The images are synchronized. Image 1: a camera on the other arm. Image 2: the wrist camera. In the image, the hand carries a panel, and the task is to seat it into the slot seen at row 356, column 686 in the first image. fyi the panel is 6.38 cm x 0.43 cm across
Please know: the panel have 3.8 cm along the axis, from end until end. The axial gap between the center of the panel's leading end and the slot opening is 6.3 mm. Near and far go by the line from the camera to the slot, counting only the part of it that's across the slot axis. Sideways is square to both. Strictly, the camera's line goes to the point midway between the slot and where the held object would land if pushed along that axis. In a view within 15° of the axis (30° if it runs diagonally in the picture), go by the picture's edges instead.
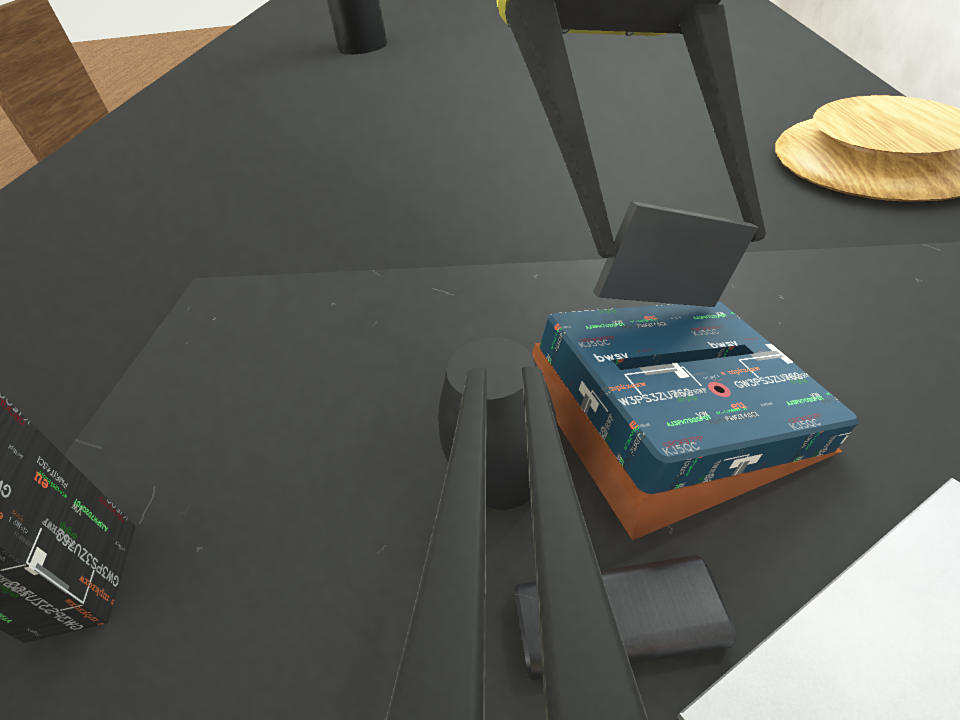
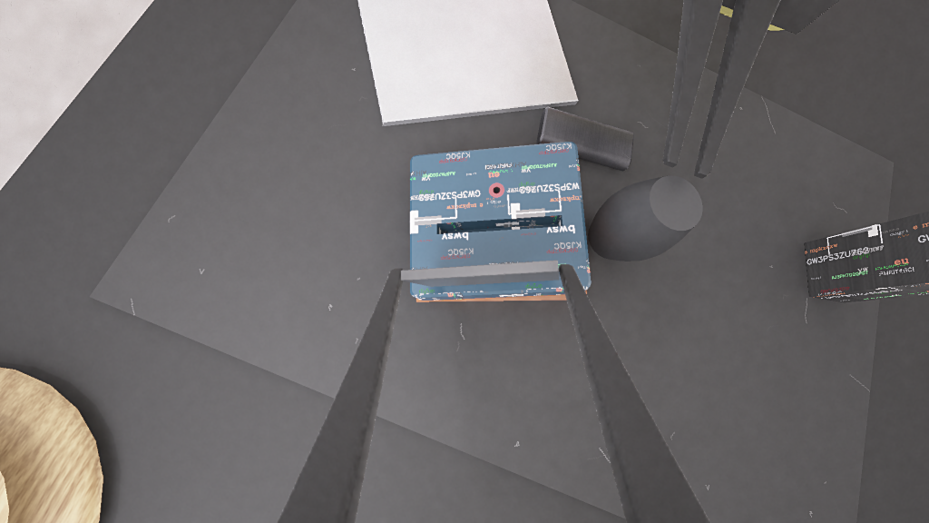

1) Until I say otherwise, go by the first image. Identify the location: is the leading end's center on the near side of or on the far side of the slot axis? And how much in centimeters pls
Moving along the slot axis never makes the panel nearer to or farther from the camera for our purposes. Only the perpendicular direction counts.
far side, 2.3 cm
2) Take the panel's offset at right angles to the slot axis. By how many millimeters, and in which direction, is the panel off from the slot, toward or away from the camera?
23 mm away from the camera
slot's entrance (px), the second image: (498,224)
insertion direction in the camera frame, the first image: [-0.16, 0.78, 0.60]
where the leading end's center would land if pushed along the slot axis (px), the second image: (493,281)
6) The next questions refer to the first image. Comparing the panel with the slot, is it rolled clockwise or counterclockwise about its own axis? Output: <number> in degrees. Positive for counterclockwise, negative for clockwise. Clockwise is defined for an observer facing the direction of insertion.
-1
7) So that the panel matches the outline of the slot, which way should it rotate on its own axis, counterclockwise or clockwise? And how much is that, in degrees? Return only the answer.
counterclockwise, 1°
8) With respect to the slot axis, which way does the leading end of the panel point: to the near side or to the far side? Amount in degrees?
near side, 8°
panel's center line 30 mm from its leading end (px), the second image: (479,272)
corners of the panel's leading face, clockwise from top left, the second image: (431,278), (558,271), (559,280), (431,286)
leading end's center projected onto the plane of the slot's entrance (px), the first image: (651,312)
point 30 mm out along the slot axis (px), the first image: (719,289)
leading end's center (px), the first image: (656,300)
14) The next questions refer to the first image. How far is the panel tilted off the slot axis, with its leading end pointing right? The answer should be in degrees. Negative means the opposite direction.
-2
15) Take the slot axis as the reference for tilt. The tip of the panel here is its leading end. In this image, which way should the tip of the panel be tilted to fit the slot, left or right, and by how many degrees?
Right, 2 degrees
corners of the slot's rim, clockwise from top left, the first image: (611,359), (744,344), (754,353), (620,370)
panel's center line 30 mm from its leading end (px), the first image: (689,233)
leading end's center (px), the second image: (492,279)
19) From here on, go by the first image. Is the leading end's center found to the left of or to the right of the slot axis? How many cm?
left, 1.9 cm
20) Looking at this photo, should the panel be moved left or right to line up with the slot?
It should be moved right.
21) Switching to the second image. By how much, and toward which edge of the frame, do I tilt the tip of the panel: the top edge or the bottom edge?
4° toward the bottom edge
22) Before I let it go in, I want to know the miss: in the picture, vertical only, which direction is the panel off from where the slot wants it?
Down
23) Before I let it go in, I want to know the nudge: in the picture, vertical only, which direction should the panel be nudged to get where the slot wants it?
Up
